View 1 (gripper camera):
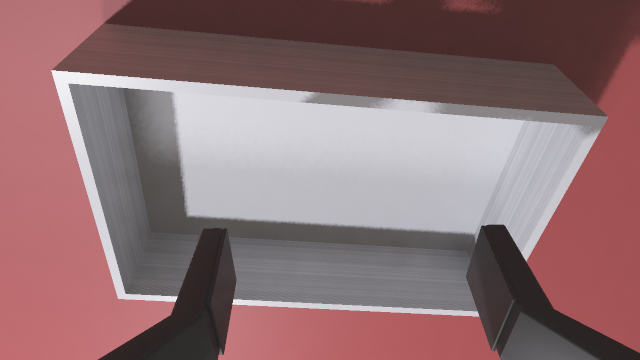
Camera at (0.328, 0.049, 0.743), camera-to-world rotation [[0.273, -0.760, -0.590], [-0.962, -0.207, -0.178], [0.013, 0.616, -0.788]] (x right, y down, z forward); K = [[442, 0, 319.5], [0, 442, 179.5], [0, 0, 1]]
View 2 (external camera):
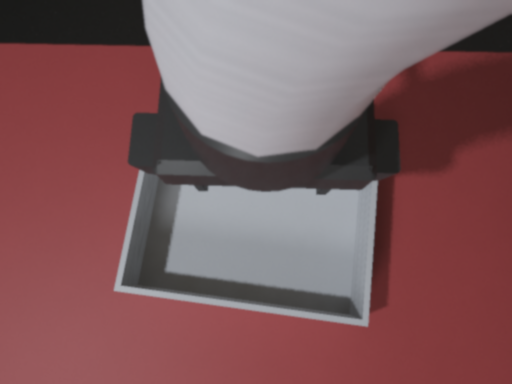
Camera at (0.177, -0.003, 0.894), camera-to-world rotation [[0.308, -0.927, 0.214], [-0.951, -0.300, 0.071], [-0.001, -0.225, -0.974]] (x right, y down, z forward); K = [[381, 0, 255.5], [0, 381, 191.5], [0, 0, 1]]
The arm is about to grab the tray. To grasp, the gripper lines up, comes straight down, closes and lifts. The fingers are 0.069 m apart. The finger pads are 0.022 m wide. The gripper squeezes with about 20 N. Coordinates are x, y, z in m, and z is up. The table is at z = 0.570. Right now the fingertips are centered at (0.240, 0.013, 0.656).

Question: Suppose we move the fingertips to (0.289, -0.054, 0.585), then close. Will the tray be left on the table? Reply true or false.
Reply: true

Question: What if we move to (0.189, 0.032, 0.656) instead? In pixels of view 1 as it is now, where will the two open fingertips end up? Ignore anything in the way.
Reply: (155, 342) and (354, 339)

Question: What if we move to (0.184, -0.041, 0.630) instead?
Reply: (345, 318) and (506, 316)

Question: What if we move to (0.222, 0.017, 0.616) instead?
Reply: (228, 205) and (410, 203)

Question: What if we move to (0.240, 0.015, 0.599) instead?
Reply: (248, 143) and (426, 141)

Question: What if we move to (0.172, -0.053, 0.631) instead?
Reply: (364, 340) and (518, 337)

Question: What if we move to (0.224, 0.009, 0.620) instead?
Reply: (250, 213) and (435, 211)

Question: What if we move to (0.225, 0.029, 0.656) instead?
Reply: (171, 279) and (400, 275)
